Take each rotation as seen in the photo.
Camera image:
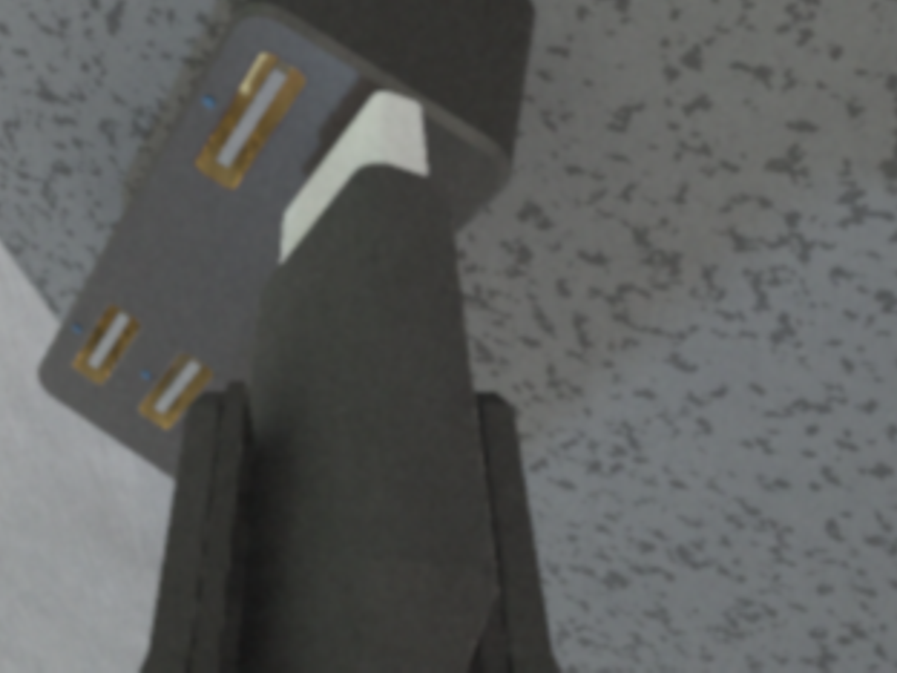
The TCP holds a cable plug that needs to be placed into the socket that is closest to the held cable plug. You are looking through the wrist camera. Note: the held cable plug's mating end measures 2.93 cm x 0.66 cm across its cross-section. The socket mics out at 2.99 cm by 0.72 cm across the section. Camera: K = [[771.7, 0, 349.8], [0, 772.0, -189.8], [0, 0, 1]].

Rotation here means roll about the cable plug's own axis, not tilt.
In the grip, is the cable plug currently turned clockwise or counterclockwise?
clockwise
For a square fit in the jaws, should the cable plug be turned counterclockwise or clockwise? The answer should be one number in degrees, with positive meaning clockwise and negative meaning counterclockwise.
-26.7
